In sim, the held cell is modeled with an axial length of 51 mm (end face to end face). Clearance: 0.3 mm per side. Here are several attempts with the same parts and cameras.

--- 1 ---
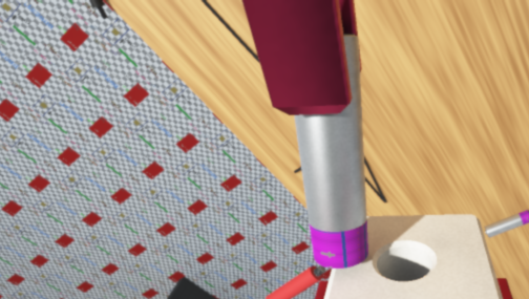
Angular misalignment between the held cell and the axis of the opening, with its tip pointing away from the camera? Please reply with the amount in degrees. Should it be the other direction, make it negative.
-7.1
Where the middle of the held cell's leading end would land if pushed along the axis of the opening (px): [342, 258]

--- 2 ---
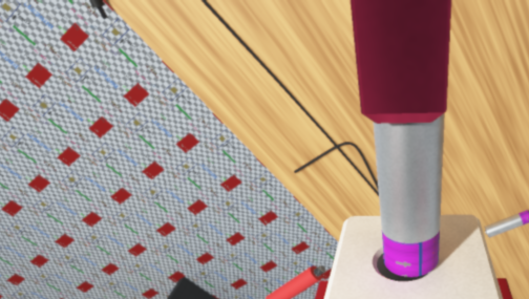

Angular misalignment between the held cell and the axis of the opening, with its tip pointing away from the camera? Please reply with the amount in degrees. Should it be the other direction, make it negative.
0.0
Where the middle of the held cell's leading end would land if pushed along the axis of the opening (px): [411, 261]

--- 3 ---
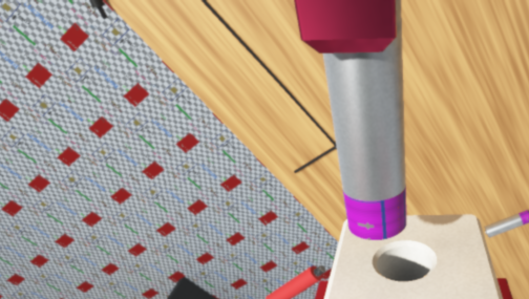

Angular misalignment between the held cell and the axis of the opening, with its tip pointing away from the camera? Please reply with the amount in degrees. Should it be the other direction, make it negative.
0.0
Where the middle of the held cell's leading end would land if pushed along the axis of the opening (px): [380, 260]

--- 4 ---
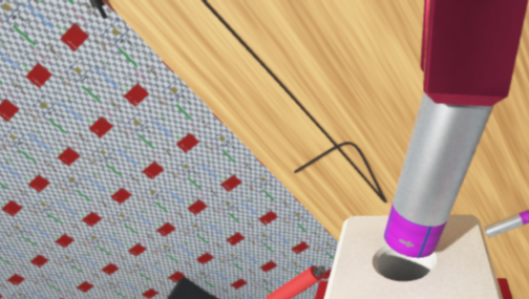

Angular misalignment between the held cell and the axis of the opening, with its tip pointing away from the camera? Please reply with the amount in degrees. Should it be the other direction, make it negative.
+2.0
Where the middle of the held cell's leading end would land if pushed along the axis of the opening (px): [410, 252]

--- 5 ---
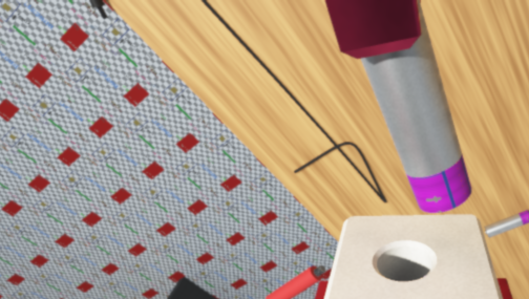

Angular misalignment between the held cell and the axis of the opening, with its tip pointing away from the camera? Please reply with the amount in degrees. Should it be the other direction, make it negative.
+1.2
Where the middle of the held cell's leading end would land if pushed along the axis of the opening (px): [442, 240]
